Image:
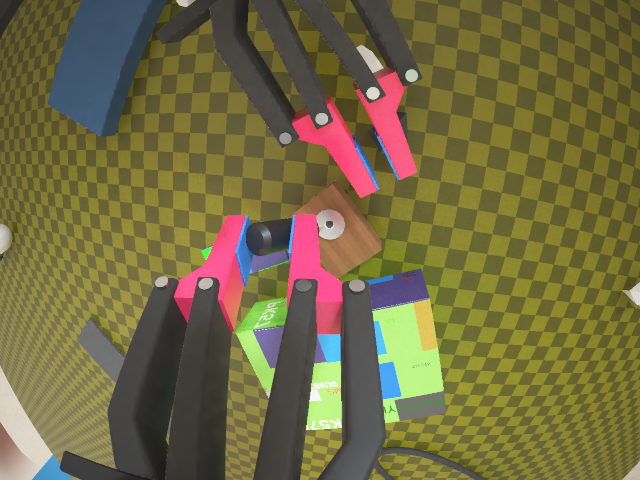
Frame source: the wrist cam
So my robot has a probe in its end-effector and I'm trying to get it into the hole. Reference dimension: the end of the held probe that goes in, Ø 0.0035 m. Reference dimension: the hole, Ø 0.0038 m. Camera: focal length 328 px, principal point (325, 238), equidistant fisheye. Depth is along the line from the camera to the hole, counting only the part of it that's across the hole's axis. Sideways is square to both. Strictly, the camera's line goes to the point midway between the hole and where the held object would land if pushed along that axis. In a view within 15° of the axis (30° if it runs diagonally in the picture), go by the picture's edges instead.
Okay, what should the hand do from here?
Tilt the probe's tail end 22° right, pivoting on its tip. Move the probe 2.0 mm right and 1.1 mm towards the camera. Then slide it straight in.
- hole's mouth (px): (329, 224)
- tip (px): (323, 226)
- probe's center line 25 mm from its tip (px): (296, 231)
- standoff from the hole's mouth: 3.4 mm
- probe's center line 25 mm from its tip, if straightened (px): (314, 243)
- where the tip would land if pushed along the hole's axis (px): (324, 224)
